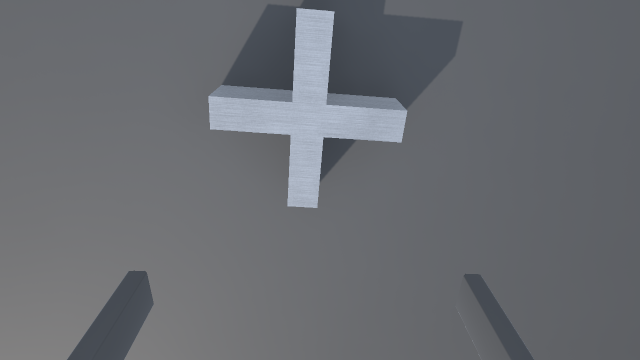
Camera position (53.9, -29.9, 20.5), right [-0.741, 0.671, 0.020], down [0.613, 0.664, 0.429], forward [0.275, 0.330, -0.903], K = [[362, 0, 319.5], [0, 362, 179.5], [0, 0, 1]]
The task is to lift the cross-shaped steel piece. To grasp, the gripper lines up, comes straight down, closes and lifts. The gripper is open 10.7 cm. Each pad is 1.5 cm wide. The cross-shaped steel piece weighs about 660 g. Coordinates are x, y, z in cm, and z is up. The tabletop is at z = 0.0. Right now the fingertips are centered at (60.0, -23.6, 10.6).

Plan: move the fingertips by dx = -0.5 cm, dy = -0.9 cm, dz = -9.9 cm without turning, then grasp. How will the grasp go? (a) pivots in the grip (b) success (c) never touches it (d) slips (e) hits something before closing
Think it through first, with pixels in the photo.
Open fingertips: (213, 154) and (396, 158)
Their height above the table: 0.7 cm
Way in: clear.
The fingers overlap it by 2.1 cm from their tips.
Width at the pads: 1.7 cm
Once gripped, the pads press on it head-on.
Weight: about 660 g
Center of mass: (308, 112), 2.8 cm horizontally from the middle of where it's gripped
The pads can hold that.
Answer: b

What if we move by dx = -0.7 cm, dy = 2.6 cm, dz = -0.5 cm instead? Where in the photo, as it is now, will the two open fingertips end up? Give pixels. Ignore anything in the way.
(225, 305) and (503, 307)

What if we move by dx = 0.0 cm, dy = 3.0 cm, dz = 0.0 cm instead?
(218, 331) and (500, 332)
